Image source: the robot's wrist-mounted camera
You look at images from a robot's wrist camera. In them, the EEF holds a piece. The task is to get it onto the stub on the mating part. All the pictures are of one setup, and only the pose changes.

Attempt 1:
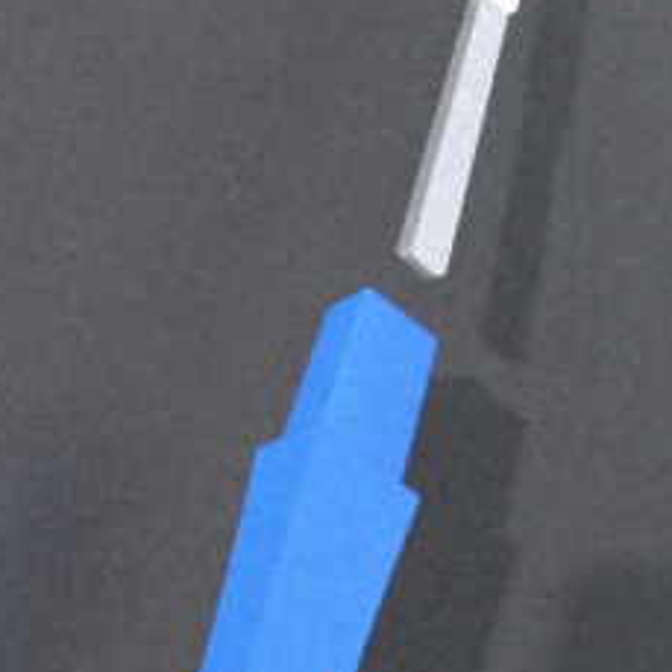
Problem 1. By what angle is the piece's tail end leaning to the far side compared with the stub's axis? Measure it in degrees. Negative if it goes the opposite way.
2

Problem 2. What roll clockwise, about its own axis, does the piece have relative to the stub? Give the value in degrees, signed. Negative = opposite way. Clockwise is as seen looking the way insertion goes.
-6
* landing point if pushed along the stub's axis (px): (400, 261)

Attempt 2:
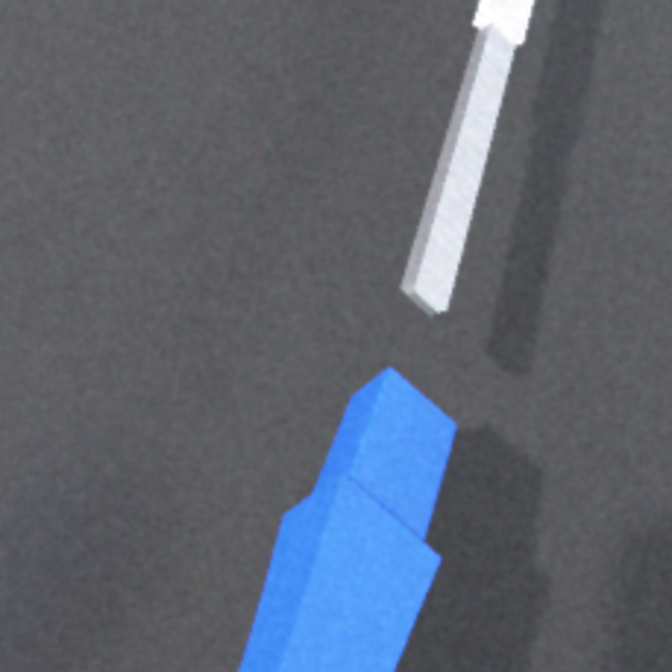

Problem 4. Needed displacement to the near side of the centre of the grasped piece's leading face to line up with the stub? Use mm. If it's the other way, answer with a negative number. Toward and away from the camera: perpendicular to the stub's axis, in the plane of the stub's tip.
3.5

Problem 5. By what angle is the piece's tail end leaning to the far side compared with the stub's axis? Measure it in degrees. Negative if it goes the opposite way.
-13

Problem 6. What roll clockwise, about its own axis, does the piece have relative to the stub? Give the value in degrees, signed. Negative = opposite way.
-11
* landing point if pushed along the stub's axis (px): (427, 322)

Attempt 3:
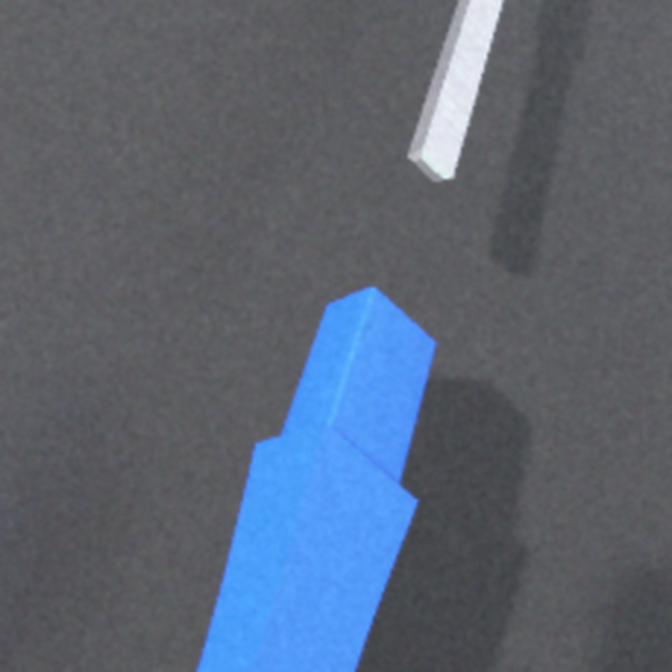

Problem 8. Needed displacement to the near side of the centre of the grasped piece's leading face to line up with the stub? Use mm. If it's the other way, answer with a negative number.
0.0

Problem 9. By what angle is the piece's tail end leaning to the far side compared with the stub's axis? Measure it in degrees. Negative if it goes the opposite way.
0

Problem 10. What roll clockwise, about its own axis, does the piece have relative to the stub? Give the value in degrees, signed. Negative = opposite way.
0
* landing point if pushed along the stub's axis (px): (428, 170)
